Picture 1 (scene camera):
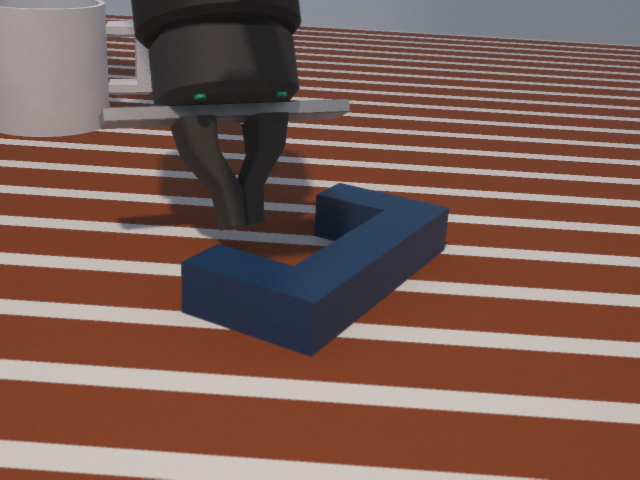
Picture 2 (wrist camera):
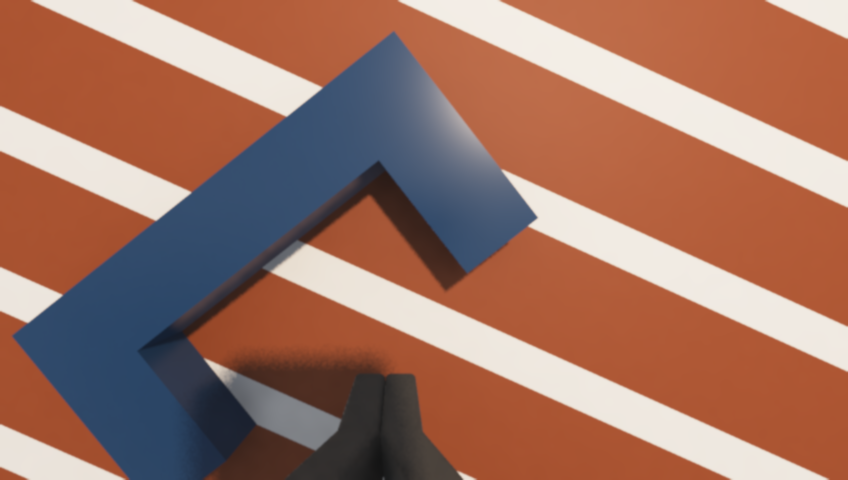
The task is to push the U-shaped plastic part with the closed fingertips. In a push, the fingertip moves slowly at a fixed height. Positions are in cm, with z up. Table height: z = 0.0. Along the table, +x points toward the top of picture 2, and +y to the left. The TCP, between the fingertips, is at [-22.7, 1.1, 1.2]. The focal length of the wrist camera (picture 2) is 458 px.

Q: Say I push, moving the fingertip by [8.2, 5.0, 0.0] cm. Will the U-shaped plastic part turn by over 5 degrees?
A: Yes.

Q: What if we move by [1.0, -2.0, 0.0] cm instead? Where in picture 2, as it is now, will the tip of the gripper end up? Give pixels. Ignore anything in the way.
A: [464, 366]

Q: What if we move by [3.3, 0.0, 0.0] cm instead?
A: [386, 278]

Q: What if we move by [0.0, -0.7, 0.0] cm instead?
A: [412, 403]

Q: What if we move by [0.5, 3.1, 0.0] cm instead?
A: [269, 383]
